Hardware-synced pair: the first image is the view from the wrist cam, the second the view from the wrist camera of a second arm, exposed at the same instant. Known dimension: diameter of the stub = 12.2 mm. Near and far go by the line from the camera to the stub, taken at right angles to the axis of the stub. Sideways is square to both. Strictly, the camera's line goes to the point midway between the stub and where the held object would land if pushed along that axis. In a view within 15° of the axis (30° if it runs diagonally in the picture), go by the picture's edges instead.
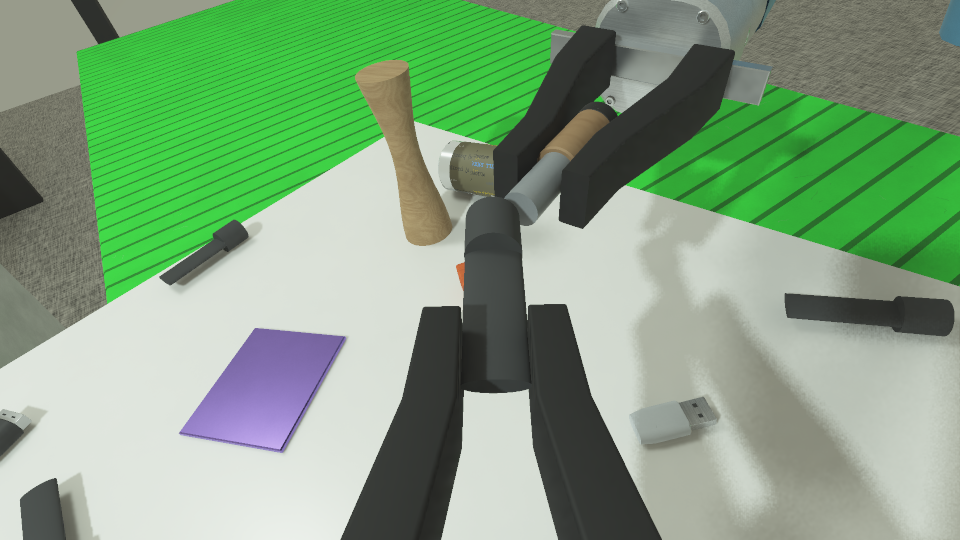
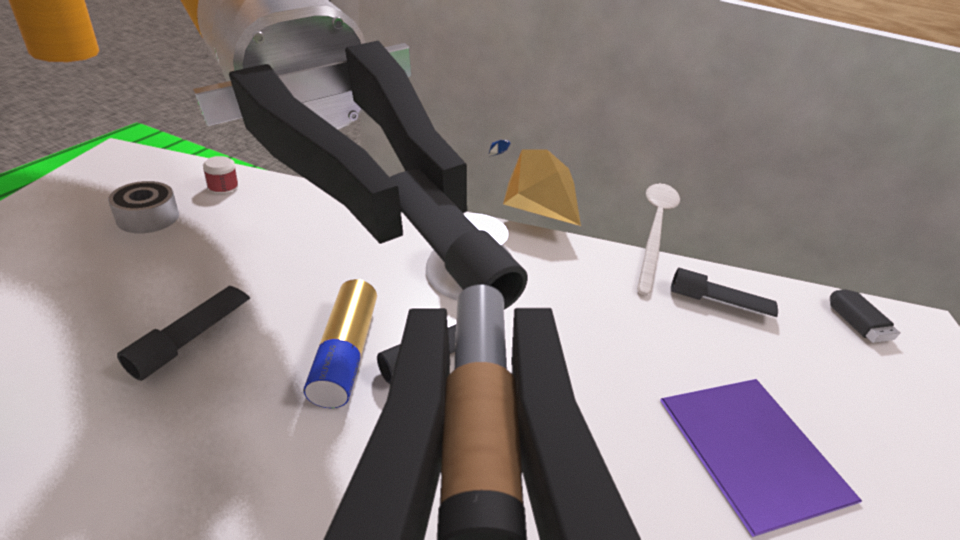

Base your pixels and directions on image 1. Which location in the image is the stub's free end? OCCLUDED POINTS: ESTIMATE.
(520, 209)

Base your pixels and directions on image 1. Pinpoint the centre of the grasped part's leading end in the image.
(492, 218)

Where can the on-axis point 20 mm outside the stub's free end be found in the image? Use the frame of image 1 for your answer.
(486, 246)

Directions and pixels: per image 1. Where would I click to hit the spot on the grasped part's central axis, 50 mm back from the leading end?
(495, 340)

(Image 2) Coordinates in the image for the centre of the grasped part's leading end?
(503, 291)

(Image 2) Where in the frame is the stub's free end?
(480, 302)

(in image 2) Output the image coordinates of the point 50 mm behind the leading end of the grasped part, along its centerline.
(419, 198)

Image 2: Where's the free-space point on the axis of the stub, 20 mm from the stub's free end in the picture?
(480, 253)

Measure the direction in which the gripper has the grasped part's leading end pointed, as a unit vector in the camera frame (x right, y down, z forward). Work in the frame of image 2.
[0.53, 0.59, -0.61]

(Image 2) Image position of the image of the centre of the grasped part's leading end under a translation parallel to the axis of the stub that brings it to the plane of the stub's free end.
(504, 307)

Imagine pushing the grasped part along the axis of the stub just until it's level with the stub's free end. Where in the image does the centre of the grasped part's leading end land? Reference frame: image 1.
(502, 208)

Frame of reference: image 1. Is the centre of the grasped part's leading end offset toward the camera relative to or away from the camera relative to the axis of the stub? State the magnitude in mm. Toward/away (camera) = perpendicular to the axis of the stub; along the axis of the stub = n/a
Away, 5 mm

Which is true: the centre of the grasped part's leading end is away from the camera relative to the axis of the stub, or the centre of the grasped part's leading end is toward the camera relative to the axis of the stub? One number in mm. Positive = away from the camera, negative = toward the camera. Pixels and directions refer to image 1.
5

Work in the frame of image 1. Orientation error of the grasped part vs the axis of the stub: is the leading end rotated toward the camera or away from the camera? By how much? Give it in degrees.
Away, 21 degrees

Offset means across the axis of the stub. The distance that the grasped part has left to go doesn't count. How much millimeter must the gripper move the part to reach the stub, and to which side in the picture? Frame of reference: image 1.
4 mm to the right

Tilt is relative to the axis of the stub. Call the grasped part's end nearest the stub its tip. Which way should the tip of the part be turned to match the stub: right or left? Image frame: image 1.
Right

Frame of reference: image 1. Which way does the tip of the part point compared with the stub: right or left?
Left

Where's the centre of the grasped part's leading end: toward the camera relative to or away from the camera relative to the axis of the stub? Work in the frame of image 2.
Away
